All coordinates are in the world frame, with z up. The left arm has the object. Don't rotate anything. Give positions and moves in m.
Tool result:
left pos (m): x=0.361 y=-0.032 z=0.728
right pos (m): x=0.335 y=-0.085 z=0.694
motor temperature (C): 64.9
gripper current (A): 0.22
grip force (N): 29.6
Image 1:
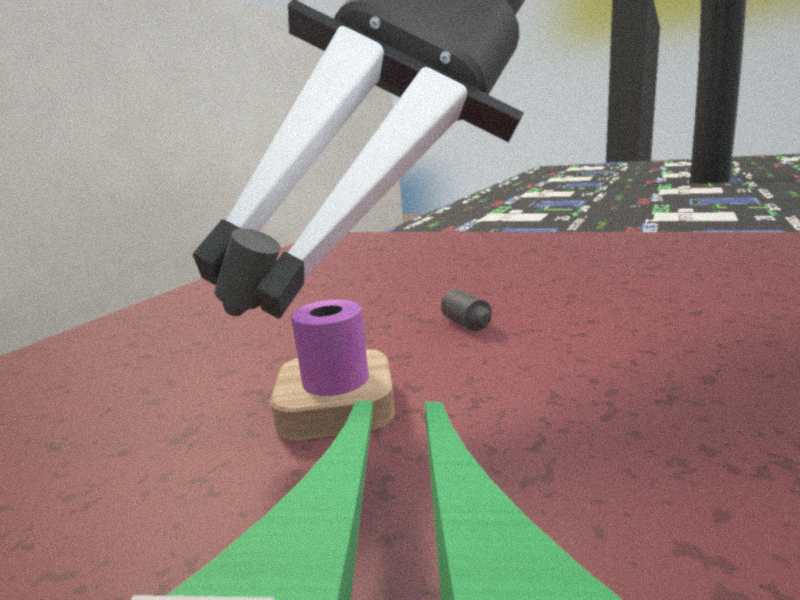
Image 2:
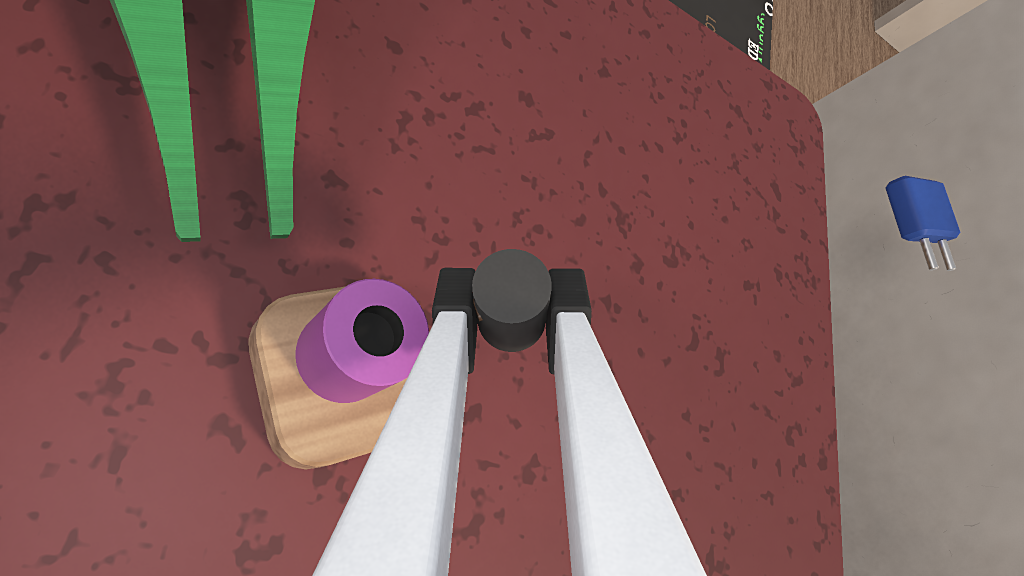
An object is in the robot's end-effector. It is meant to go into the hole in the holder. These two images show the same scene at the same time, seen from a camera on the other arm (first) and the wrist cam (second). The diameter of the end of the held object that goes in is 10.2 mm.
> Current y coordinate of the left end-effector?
-0.032
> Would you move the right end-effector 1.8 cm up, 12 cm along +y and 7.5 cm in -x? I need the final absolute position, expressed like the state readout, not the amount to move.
x=0.260 y=0.035 z=0.712
